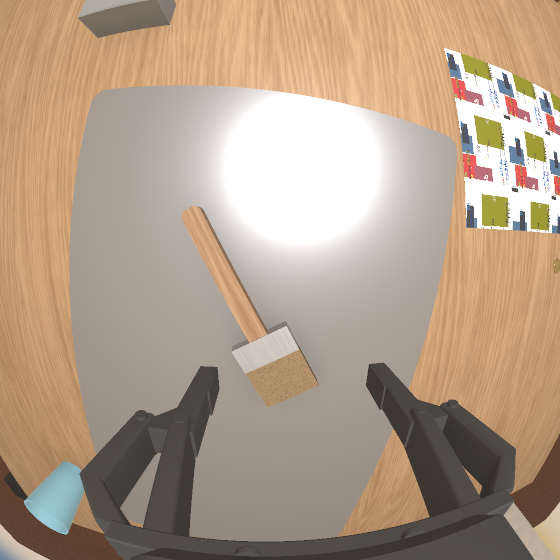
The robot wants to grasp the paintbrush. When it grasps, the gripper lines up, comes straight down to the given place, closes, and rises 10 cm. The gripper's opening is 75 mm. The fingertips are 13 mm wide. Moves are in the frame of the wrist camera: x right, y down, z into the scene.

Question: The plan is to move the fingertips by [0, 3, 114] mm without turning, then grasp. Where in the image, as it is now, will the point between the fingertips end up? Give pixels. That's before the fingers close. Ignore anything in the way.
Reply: [288, 338]

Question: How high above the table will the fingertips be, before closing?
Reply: 16 mm

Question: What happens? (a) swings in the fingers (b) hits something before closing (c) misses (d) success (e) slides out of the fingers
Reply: c

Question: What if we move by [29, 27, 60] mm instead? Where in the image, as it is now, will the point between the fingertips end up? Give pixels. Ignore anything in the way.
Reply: [330, 384]

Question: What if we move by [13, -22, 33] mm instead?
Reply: [314, 324]
